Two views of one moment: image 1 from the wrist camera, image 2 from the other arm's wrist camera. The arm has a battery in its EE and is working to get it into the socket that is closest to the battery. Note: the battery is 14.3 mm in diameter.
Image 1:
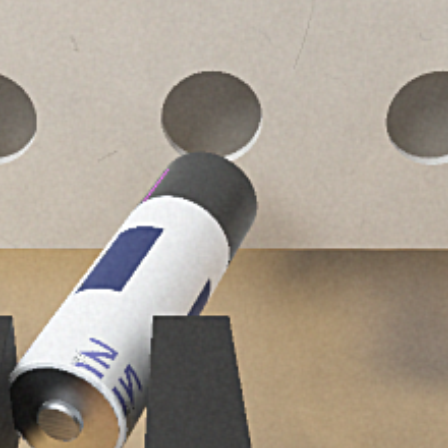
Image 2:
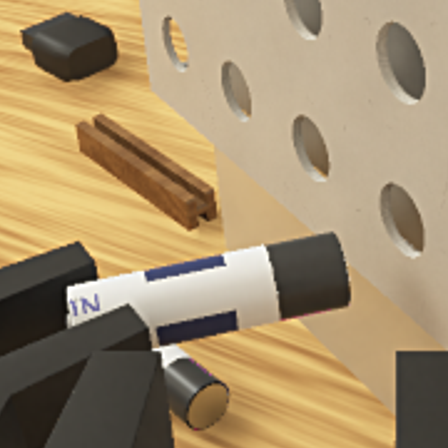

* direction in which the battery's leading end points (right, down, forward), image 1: [0.31, -0.55, 0.78]
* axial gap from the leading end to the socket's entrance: 13.3 mm
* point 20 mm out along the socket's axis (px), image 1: x=212, y=182
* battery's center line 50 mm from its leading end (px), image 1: x=62, y=417
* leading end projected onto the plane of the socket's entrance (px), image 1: x=208, y=155
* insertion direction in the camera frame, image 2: [0.82, -0.38, 0.42]
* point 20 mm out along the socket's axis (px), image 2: x=310, y=257
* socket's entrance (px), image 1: x=211, y=118
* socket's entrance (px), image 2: x=401, y=220
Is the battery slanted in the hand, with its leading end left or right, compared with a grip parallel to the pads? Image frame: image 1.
right
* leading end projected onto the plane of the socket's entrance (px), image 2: x=400, y=244
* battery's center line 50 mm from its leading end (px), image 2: x=74, y=325
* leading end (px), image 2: x=341, y=269
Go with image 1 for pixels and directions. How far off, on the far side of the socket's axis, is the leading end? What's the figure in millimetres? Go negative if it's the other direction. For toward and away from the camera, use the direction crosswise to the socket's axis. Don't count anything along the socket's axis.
+5.8
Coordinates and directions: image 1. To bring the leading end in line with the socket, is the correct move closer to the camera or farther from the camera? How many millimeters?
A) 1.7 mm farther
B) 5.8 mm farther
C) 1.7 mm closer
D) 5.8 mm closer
D
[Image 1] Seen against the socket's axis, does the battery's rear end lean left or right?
left
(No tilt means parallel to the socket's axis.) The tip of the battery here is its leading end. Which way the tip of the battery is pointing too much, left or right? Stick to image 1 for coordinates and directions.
It points too much to the right.
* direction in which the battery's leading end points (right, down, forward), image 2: [0.96, -0.21, 0.19]
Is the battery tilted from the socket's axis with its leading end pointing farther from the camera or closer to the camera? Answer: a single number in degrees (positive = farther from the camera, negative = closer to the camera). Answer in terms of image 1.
-1
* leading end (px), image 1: x=208, y=197
